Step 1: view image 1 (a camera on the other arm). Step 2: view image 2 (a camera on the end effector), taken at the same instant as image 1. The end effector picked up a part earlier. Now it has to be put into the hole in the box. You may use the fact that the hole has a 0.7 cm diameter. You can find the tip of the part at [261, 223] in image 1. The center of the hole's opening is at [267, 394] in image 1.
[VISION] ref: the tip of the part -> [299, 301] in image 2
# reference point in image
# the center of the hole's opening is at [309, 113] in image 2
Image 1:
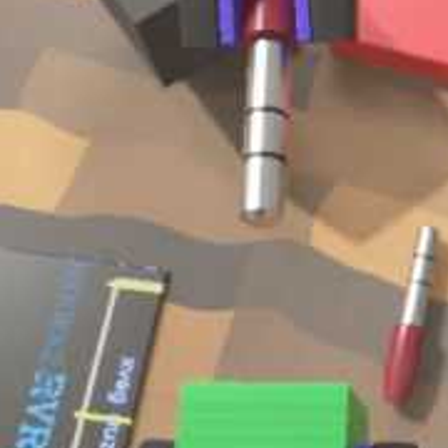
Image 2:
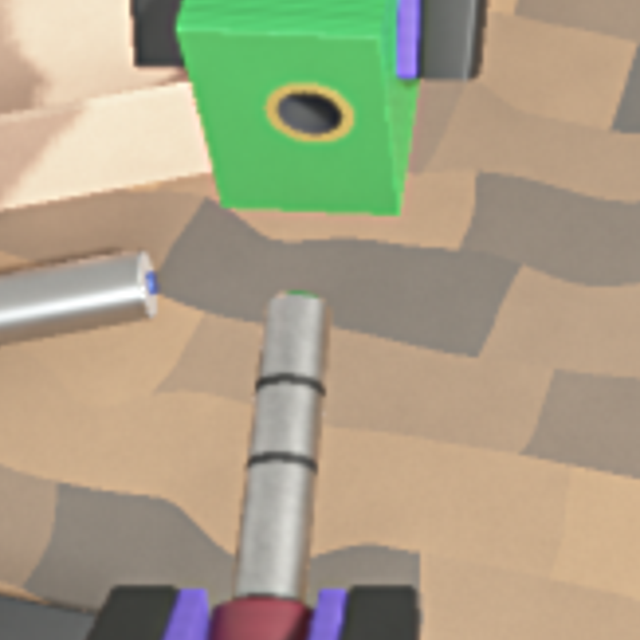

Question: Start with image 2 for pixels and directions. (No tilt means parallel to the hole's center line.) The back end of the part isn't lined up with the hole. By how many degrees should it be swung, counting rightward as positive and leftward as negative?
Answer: -4°

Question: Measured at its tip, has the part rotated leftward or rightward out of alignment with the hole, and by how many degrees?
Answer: Leftward, 4°

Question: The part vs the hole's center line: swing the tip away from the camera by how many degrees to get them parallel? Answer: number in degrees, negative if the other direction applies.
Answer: 6

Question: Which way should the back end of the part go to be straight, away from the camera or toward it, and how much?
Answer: Toward the camera, 6 degrees.

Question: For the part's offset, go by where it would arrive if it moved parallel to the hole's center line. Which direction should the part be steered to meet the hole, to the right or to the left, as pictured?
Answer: It should be steered to the left.
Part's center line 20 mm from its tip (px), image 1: [267, 102]
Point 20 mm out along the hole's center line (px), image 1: [277, 250]
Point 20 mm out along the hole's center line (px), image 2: [278, 267]
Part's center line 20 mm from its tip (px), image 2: [278, 502]
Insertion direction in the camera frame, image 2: [0.04, -0.77, 0.64]
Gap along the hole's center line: 23.9 mm
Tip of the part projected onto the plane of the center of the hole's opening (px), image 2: [334, 114]
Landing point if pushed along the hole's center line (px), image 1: [247, 394]
